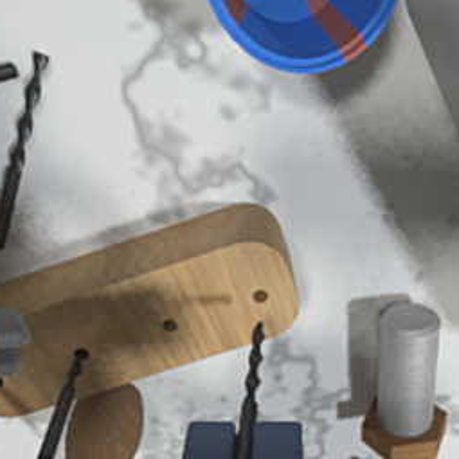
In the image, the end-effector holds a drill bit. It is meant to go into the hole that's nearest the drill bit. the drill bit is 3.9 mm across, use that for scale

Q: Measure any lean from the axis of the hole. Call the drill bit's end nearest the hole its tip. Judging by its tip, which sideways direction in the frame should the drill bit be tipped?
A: Left

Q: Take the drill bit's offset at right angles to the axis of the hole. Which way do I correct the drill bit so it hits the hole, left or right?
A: right
